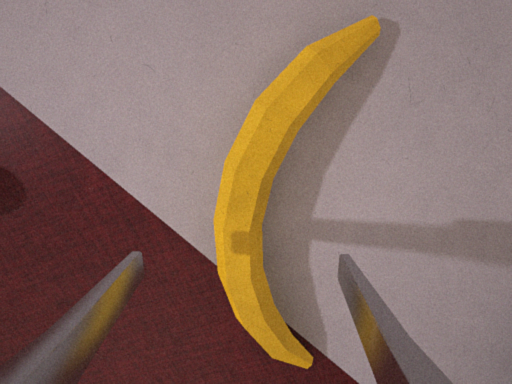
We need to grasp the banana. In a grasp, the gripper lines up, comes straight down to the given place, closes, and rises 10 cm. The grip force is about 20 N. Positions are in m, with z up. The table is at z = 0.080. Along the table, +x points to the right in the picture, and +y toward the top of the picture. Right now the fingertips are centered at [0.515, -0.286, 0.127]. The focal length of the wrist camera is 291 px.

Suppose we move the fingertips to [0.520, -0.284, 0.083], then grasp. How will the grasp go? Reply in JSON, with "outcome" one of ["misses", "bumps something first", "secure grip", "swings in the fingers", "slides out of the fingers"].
{"outcome": "secure grip"}

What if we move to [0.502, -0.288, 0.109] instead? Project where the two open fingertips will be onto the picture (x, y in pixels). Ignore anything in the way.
[131, 244] and [301, 246]

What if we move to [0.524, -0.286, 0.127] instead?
[163, 263] and [359, 265]
